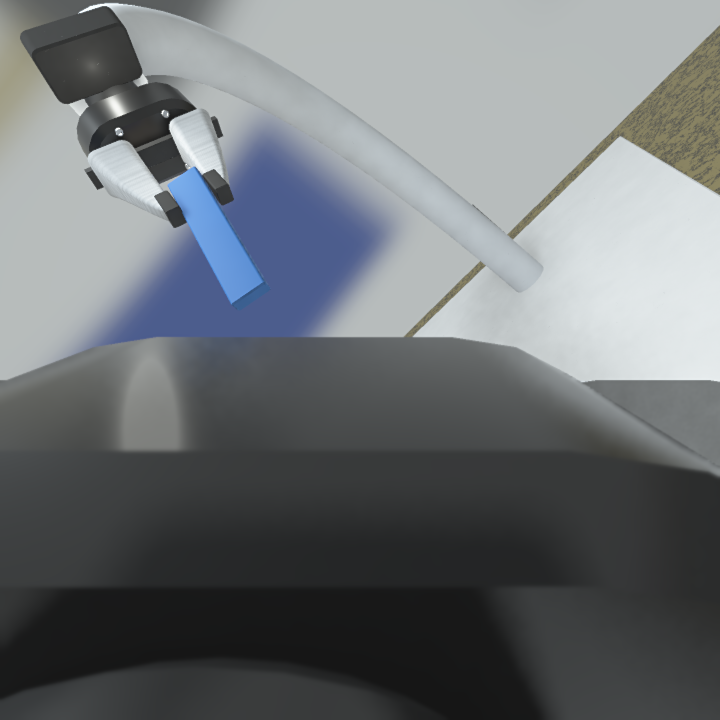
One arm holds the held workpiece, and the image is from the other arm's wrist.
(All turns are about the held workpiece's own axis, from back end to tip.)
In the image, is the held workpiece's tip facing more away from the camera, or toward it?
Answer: Toward
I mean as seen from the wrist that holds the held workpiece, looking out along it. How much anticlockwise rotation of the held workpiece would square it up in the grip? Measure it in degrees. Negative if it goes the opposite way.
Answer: 16
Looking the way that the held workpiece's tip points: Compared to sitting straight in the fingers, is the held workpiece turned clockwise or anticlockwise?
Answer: Clockwise
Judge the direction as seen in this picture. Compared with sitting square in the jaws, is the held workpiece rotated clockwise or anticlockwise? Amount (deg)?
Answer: 16° anticlockwise
